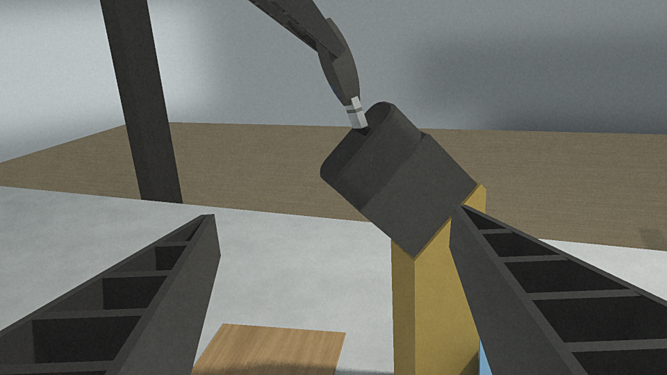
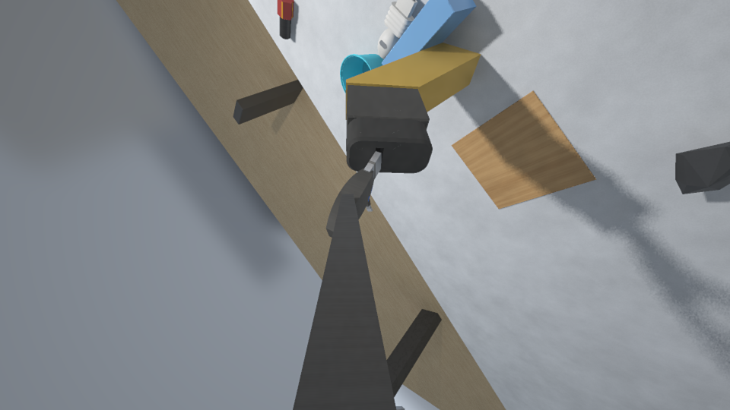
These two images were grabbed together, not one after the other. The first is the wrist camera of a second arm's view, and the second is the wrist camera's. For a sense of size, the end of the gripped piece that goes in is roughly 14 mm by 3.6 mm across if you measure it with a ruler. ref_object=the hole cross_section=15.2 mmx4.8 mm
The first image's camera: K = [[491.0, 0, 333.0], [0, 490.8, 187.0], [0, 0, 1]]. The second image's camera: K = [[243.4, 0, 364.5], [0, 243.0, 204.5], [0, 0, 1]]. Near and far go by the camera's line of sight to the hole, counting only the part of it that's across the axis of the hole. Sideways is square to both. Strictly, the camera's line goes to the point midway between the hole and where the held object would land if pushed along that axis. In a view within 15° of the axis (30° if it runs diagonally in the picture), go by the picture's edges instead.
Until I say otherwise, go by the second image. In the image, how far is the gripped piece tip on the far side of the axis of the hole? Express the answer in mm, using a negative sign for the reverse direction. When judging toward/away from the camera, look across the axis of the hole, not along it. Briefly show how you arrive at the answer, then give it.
The second image: tip at [378, 159], hole at [378, 158]
The first image: tip at [360, 127], hole at [362, 129]
Let g be the gap along the axis, d the offset away from the second image's camera, and s the offset to the right in the second image
s ≈ 0.0 mm
In the second image it looks 1.0 mm out along the axis: 0.62 g + 0.78 d = 1.0
In the first image it looks 1.7 mm out along the axis: 0.91 g + 0.39 d - 0.13 s = 1.7
Solving: g = 2.0 mm, d = -0.3 mm
Answer: -0.3
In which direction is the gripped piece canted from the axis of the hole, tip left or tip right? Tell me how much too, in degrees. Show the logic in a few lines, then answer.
Tip at [378, 159]
50 mm back along its center line: [337, 226]
If it were straight, that would be at [386, 227]
The difference has a component of 50.3 px left
At about 2.03 px/mm, that's 50.3 / 2.03 = 24.8 mm
Its tail end leans asin(24.8 / 50) = 30° that way, so its tip points right
Answer: right, 30°
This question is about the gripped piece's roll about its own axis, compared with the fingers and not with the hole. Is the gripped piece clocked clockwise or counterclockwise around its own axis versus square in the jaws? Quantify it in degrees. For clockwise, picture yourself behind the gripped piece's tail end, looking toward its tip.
counterclockwise, 1°
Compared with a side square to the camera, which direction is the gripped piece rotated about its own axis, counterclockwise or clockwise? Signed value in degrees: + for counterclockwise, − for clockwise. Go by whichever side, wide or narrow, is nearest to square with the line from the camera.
21
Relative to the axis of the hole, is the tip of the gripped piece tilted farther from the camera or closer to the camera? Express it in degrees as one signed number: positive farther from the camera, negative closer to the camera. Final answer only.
-6
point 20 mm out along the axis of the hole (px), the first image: [335, 104]
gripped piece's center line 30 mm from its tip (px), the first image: [339, 70]
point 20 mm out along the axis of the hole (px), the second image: [380, 180]
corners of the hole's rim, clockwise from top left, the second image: [375, 147], [383, 148], [380, 167], [373, 167]
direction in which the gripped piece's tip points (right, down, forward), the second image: [0.45, -0.77, 0.45]
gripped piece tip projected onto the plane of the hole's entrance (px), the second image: [378, 157]
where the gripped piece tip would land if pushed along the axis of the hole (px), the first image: [362, 129]
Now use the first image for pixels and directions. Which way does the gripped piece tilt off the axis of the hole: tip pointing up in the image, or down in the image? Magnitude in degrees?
down, 26°
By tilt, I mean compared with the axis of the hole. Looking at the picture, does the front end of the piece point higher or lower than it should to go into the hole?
lower
